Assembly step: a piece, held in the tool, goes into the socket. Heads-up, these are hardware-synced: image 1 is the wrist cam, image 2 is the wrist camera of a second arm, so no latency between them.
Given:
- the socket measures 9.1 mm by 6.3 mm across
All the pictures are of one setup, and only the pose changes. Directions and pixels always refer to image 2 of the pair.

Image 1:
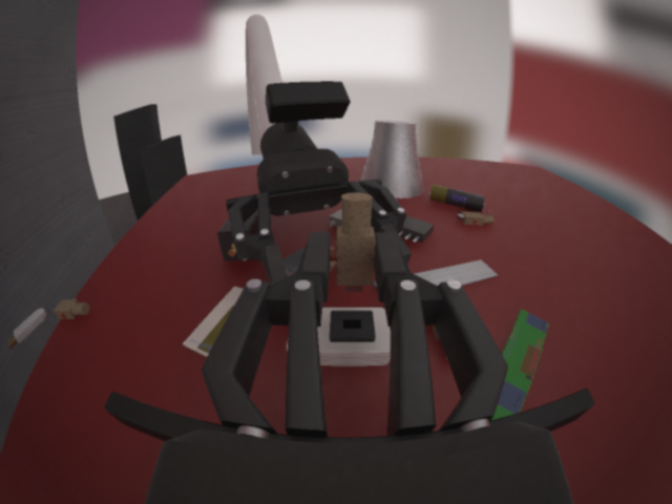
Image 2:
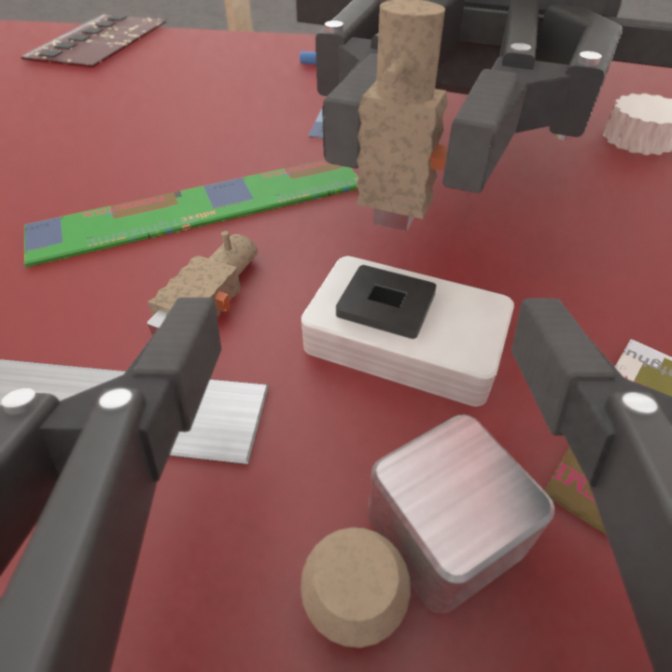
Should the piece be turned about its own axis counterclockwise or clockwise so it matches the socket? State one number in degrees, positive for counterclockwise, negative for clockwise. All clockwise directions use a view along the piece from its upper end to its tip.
0
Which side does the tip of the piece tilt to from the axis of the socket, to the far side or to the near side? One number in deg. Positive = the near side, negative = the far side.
0
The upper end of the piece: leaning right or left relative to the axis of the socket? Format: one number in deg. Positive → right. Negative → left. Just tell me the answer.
0
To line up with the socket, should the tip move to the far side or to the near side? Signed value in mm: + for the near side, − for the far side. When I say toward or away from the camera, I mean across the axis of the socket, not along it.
0
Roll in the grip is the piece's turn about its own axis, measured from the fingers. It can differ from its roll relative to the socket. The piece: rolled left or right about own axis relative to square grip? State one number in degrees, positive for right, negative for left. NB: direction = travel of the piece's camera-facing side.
0
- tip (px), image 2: [393, 222]
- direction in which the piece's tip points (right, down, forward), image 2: [0.01, 0.68, 0.74]

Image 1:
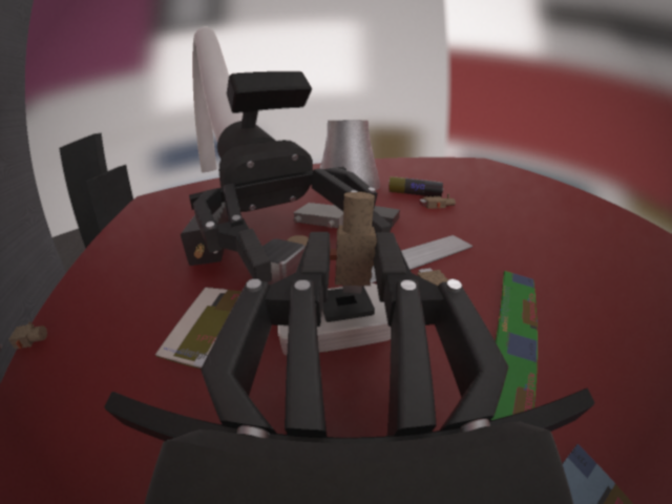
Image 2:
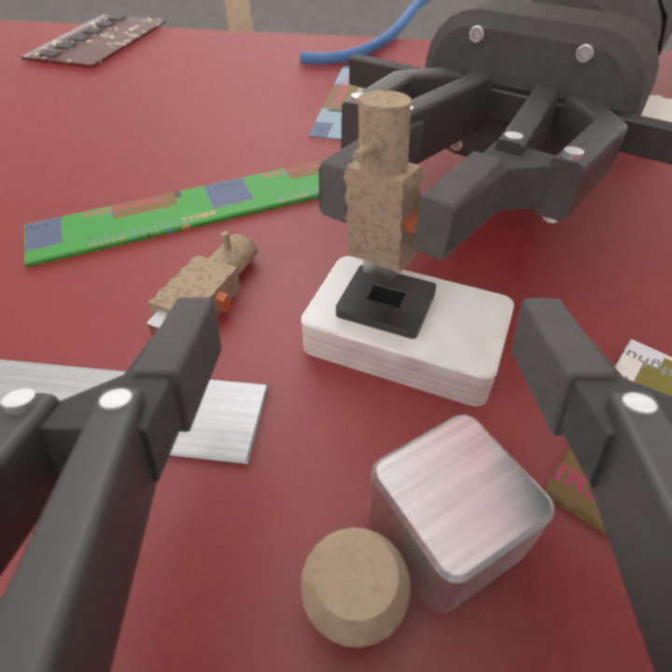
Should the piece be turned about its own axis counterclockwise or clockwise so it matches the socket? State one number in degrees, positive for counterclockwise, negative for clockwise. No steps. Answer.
+12
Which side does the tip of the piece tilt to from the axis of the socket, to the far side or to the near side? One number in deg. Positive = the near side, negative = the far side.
+2
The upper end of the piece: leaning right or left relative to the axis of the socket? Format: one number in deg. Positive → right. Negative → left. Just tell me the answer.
-3
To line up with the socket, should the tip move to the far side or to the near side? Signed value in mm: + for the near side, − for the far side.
+2
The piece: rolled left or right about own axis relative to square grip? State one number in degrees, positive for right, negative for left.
0
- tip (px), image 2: [381, 271]
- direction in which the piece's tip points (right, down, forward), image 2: [0.05, 0.71, 0.71]
